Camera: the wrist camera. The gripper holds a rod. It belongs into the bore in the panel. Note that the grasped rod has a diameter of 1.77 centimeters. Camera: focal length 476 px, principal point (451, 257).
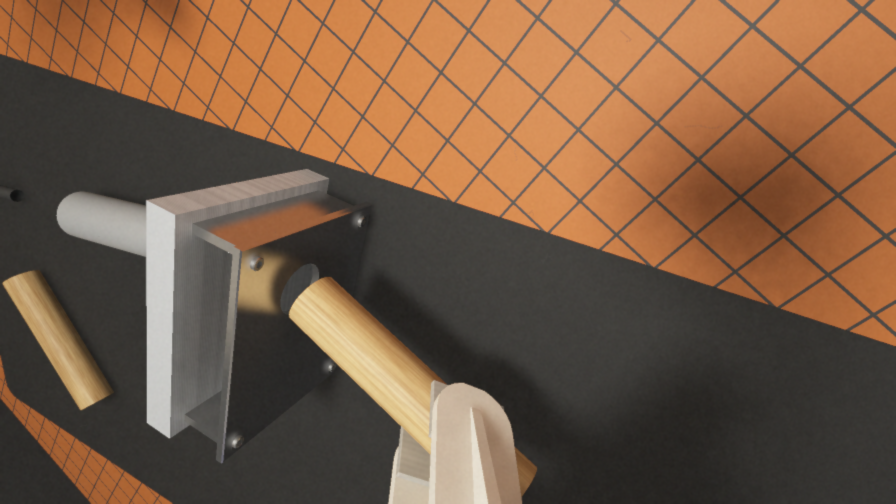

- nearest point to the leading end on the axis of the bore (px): (312, 295)

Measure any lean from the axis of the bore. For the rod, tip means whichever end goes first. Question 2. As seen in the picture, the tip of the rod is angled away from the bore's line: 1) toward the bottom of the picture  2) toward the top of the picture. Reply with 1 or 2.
2

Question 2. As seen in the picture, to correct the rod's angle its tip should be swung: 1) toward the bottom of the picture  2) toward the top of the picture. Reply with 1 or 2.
1

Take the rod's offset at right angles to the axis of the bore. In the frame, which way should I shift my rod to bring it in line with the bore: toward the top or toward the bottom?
top

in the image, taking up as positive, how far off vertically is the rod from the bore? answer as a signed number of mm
-0.9 mm
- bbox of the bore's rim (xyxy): [280, 263, 318, 314]
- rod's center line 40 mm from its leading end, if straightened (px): (420, 354)
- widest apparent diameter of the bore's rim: 57 px
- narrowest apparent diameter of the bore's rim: 29 px

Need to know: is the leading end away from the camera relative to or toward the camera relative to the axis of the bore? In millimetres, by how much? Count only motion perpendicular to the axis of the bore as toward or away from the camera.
away, 0.4 mm
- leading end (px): (311, 298)
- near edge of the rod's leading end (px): (301, 293)
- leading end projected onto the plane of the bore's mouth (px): (299, 292)
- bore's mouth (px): (300, 289)

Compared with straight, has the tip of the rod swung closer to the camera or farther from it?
closer
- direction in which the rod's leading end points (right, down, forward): [-0.75, -0.63, 0.21]
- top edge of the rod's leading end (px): (331, 277)
